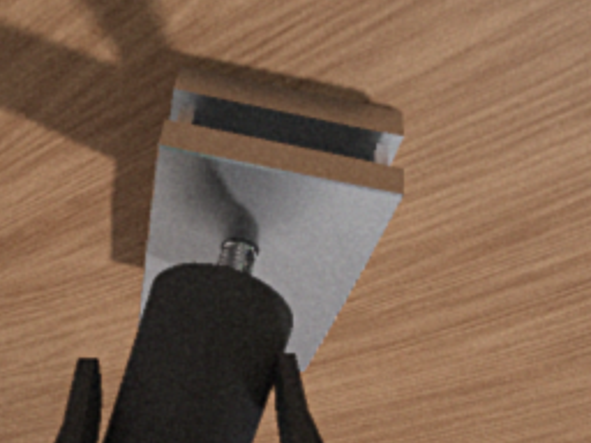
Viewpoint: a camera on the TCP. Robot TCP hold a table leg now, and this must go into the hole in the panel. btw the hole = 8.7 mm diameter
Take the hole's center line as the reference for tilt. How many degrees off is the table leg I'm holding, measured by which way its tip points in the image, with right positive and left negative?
6°

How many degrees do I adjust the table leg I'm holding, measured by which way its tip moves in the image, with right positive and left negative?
-6°

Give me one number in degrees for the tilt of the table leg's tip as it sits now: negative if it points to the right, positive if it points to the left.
-6°

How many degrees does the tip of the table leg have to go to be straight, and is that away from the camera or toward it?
5°, toward the camera

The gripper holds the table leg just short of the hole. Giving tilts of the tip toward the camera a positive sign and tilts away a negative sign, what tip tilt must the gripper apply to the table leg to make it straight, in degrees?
+5°

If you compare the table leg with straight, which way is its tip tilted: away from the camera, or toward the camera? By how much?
Away from the camera, 5 degrees
